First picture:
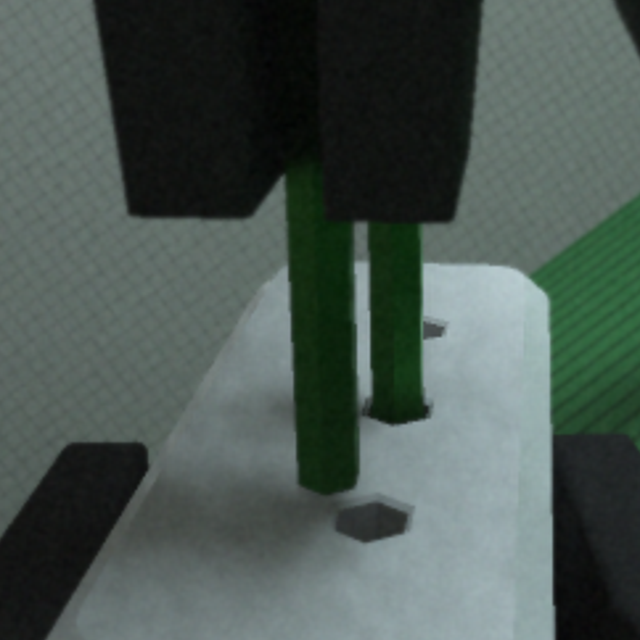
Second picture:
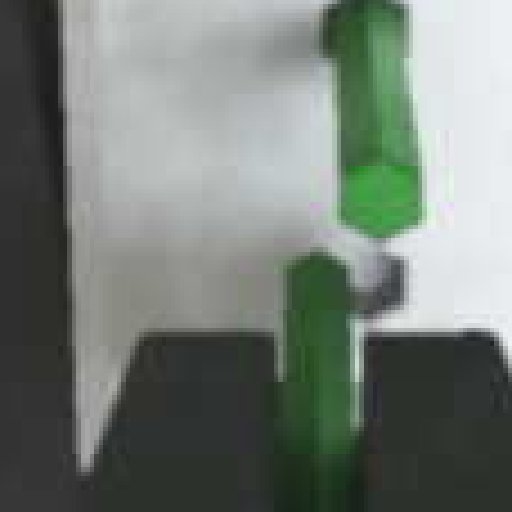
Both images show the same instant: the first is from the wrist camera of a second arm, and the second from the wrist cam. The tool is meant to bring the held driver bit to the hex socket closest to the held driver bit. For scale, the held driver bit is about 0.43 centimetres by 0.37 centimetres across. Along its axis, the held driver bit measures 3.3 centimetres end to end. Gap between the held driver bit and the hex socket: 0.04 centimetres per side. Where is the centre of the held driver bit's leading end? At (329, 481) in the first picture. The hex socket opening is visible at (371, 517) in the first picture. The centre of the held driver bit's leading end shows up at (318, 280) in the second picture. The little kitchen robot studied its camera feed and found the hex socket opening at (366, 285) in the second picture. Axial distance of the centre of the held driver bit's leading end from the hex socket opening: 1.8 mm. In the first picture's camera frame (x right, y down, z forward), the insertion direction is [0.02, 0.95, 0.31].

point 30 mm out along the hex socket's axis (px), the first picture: (360, 51)
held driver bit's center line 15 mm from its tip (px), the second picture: (319, 395)
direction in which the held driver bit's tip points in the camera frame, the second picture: [0.00, -0.23, 0.97]
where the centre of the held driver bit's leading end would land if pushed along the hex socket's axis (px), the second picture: (318, 268)
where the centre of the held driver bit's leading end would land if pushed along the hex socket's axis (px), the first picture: (330, 505)
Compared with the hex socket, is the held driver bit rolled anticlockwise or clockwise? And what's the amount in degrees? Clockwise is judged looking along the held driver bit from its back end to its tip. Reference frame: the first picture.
0°
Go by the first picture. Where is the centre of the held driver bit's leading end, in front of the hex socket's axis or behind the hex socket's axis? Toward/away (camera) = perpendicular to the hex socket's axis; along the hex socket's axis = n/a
behind
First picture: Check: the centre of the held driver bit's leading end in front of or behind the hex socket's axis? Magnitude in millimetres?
behind, 1.5 mm
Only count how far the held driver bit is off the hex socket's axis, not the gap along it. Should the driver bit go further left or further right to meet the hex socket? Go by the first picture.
right
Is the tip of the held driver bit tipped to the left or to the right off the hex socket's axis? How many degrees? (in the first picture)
0°
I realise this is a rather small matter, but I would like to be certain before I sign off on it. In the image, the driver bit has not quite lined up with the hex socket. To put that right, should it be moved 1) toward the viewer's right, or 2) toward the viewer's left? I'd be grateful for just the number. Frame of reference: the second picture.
1
